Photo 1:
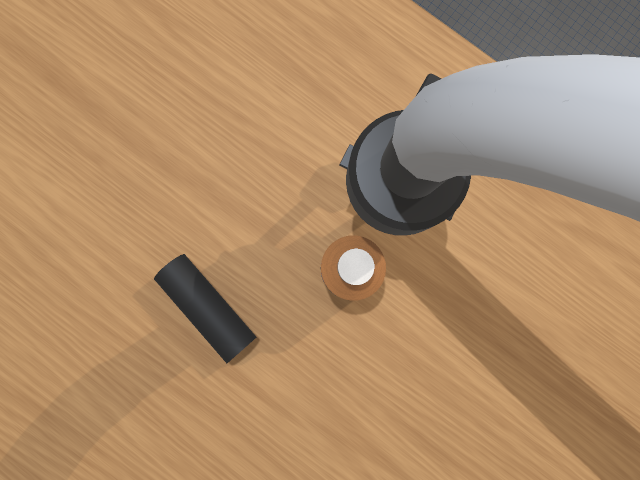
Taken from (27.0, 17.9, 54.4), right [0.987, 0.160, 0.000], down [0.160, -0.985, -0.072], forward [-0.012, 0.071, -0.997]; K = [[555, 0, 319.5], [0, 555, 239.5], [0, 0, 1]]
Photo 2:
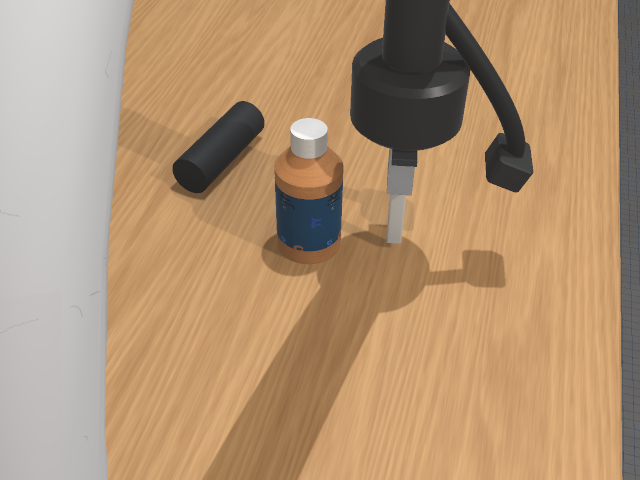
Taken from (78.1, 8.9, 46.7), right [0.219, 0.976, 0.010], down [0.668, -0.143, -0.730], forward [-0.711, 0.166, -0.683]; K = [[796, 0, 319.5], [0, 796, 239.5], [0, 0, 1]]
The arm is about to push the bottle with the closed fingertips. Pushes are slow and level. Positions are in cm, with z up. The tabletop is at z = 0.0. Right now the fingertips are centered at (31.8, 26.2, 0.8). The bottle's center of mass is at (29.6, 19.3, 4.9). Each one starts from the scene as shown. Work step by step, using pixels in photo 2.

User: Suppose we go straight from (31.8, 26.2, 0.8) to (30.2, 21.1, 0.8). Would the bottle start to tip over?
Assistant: Center of mass: (308, 197)
Path: (393, 240) to (331, 236)
The push is 0.8 cm up, and the edge of the base is 2.7 cm past the center of mass.
Tipping takes table friction over about 3.4, and most tables have less.
Answer: No

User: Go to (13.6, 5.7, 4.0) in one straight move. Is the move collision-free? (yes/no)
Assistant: Path of the gripper's tip: (393, 240) to (130, 116)
Height above the table: 0.8 cm to 4.0 cm
After 3.9 cm, a finger hits the bottle at (342, 173).
Answer: no
